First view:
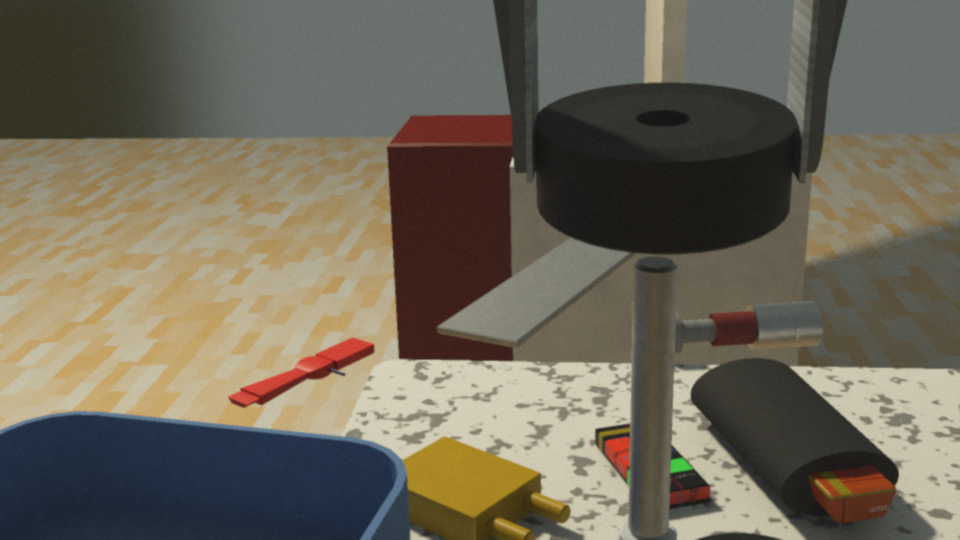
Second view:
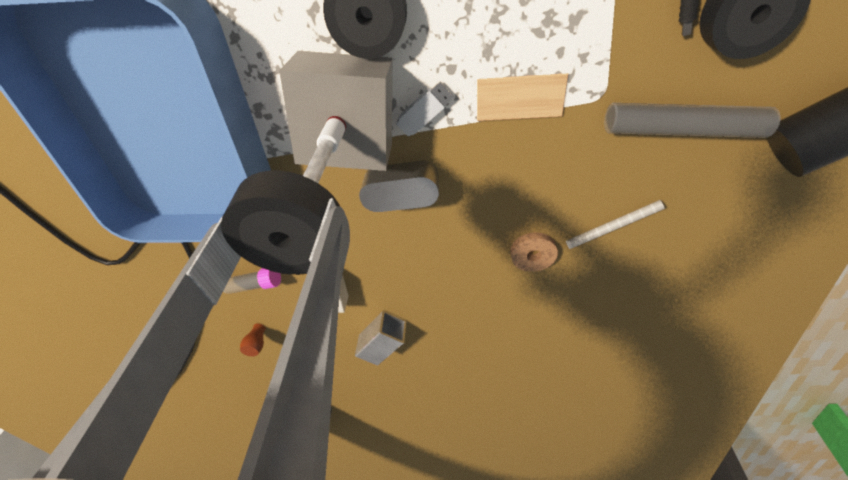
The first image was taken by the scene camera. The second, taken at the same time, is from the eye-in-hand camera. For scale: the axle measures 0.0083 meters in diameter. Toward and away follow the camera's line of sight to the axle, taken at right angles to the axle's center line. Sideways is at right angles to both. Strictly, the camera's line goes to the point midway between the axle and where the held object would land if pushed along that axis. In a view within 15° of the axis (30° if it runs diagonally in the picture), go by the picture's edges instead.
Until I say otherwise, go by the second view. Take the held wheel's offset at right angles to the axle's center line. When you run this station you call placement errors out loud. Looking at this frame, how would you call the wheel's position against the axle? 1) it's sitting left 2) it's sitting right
1
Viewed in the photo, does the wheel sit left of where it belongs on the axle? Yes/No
Yes
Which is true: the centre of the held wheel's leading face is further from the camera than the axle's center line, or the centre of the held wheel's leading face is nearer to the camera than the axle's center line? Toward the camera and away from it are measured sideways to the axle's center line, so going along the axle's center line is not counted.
Nearer
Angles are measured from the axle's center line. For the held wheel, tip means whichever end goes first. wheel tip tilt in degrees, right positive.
-4
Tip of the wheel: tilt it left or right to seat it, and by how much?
Right by 4°
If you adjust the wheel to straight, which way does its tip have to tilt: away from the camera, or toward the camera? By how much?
Away from the camera, 5 degrees
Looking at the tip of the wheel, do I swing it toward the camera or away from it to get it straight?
Away
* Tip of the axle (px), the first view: (655, 261)
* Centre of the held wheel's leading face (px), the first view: (661, 204)
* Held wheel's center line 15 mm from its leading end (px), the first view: (662, 128)
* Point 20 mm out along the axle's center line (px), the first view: (658, 159)
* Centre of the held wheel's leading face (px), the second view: (290, 211)
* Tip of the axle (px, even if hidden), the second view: (298, 205)
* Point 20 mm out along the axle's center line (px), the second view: (285, 232)
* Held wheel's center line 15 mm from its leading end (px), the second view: (281, 236)
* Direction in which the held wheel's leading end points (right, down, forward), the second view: [0.04, -0.73, 0.68]
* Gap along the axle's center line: 10 mm
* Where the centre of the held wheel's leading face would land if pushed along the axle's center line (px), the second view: (297, 198)
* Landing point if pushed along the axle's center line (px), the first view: (659, 255)
